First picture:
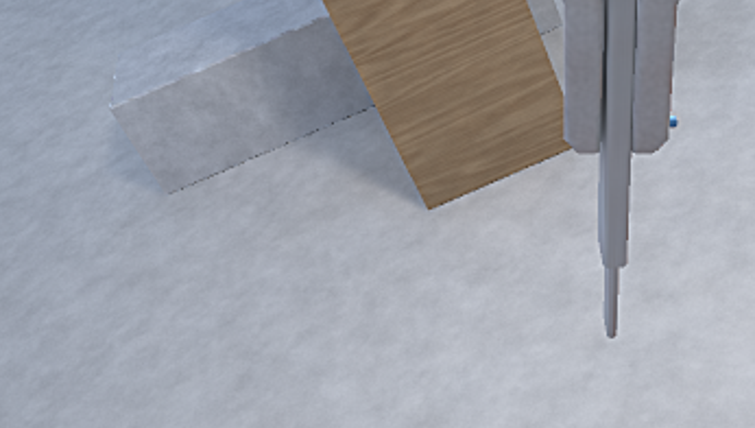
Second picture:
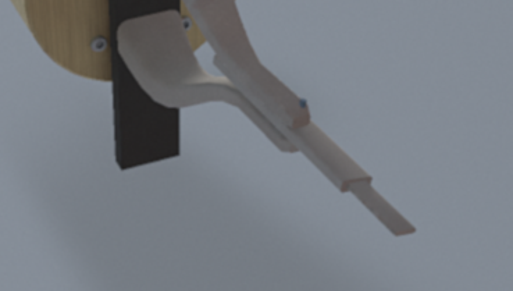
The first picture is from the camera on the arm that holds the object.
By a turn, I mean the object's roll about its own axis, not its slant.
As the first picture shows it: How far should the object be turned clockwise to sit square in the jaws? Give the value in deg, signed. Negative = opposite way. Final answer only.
+6
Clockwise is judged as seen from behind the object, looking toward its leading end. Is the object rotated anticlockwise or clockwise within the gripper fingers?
anticlockwise
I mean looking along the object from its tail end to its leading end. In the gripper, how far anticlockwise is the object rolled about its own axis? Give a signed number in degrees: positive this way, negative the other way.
+6
